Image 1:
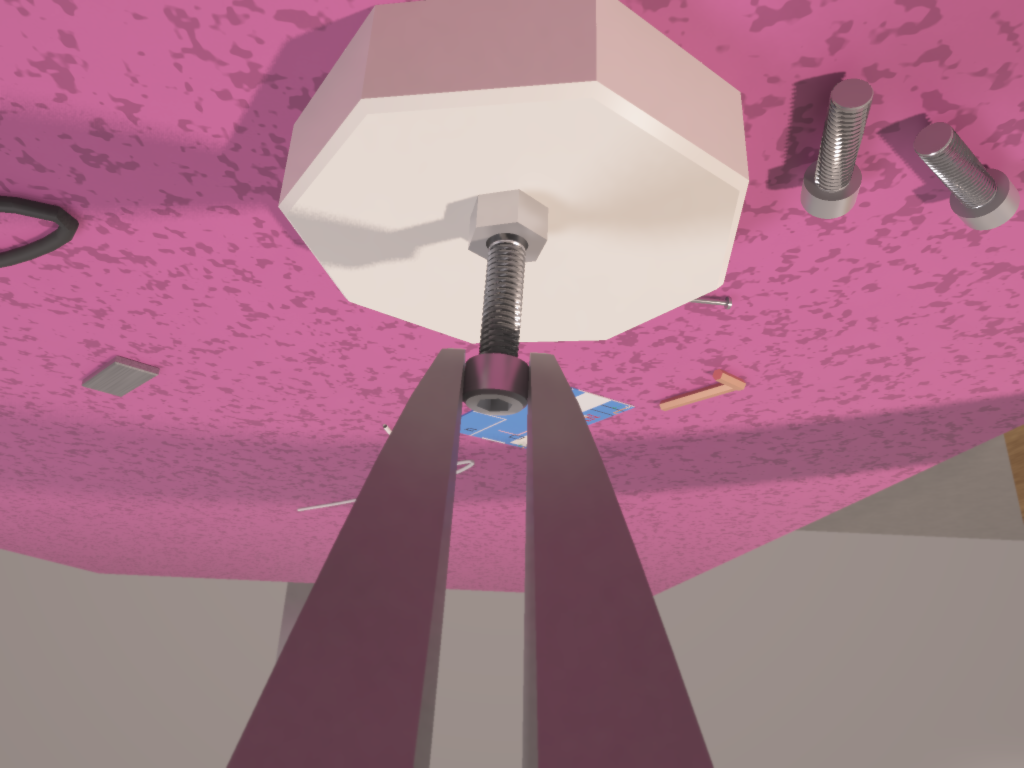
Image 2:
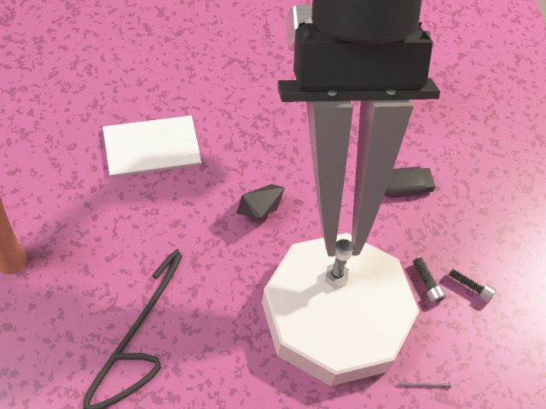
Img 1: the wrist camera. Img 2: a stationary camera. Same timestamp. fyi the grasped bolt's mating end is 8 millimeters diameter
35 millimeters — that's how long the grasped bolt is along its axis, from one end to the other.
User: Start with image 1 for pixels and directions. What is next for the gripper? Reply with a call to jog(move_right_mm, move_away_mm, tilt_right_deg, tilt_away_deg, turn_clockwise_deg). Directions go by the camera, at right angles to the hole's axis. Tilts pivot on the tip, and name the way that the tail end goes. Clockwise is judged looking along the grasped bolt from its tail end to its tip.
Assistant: jog(-0.1, 0.0, 2, 1, 0)
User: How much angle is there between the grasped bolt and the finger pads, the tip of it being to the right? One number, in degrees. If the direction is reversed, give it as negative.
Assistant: 2
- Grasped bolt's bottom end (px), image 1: (507, 249)
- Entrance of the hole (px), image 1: (507, 244)
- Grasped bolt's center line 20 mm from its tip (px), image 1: (500, 335)
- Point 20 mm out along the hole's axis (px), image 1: (502, 331)
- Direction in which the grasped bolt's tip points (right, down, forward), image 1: [0.07, -0.92, 0.39]
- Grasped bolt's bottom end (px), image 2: (337, 271)
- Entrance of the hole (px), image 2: (337, 272)
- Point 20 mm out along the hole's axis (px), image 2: (342, 259)
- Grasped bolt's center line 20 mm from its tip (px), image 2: (341, 257)
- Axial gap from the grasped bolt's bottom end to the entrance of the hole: 1.2 mm
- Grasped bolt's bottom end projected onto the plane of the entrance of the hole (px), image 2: (337, 272)
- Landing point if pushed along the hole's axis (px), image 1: (507, 244)
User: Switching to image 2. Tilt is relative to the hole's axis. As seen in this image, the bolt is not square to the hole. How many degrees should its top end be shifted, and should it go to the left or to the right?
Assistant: 2 degrees, to the right
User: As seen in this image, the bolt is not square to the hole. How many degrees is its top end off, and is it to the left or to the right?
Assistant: 2 degrees, to the left
